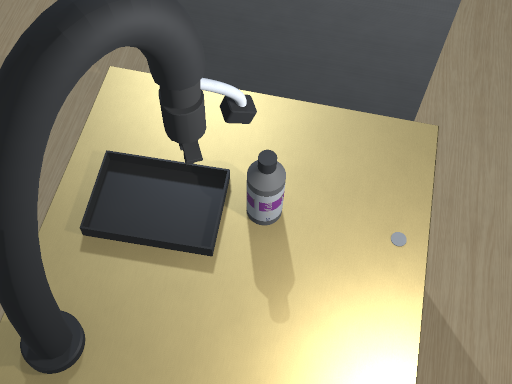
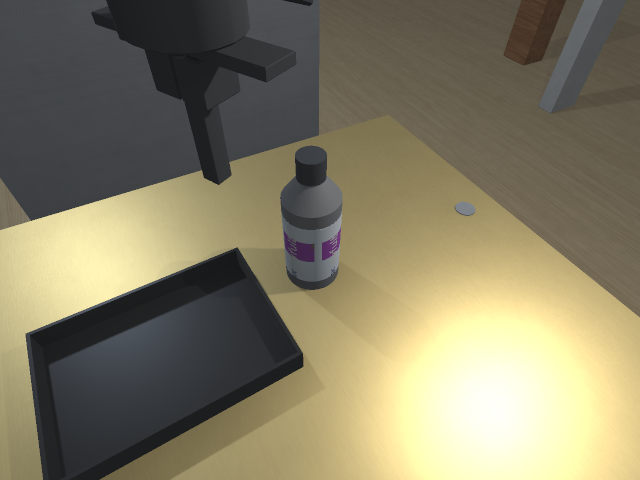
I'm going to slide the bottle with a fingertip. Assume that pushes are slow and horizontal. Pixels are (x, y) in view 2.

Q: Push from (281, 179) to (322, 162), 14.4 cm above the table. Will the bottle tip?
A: Yes
